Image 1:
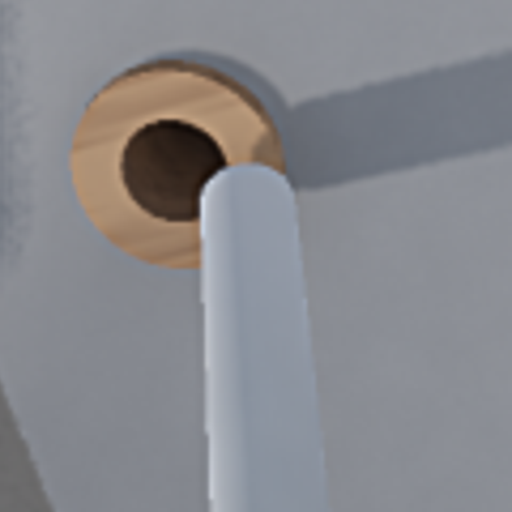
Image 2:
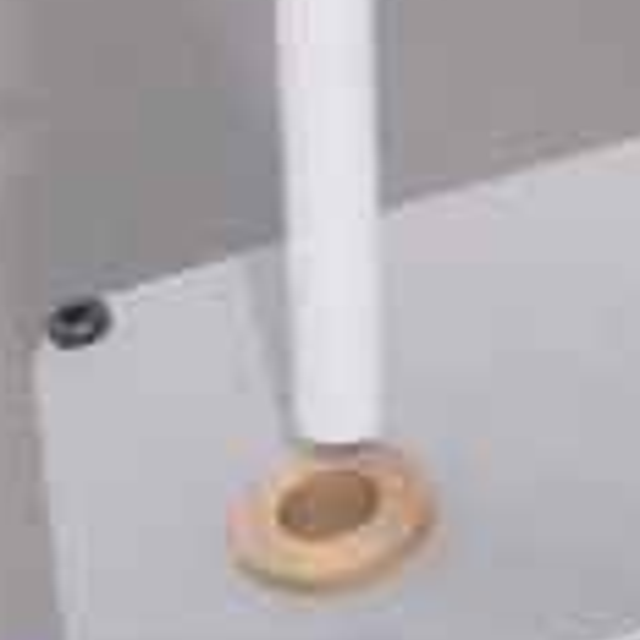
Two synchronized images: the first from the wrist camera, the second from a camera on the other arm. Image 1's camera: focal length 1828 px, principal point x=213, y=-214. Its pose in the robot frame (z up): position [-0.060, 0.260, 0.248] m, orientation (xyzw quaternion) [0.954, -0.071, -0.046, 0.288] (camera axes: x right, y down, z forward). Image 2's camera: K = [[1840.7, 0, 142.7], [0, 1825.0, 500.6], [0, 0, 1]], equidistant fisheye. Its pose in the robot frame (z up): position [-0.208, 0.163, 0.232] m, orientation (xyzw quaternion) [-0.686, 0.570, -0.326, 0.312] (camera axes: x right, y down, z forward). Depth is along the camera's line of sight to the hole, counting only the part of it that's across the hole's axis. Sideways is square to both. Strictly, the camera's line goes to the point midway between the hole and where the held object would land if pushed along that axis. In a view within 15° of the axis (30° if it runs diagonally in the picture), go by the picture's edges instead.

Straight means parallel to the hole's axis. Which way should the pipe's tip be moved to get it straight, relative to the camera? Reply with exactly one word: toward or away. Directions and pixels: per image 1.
away
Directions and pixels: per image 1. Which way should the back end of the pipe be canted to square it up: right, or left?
It should be canted left.
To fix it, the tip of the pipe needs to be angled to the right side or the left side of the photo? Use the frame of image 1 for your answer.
It needs to be angled to the right side.
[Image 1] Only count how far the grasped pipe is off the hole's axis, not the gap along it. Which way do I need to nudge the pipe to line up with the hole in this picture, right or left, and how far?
Left, 6.2 mm
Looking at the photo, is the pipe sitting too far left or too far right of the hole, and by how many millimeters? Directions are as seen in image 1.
Too far right, 6.2 mm
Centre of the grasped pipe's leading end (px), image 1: x=247, y=203
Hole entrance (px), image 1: x=174, y=171
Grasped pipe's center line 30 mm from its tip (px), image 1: x=268, y=492
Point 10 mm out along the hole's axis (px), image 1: x=146, y=229
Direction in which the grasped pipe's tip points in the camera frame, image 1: [-0.03, -0.39, 0.92]
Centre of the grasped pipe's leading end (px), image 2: x=338, y=422
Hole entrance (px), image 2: x=328, y=505
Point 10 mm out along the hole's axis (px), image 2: x=299, y=411
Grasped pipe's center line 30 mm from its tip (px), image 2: x=326, y=78
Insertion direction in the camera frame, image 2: [0.28, 0.75, 0.60]
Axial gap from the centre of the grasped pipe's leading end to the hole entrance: 3.4 mm
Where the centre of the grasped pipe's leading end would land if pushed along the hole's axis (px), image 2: x=346, y=454
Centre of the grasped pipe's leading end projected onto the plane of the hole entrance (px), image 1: x=255, y=184
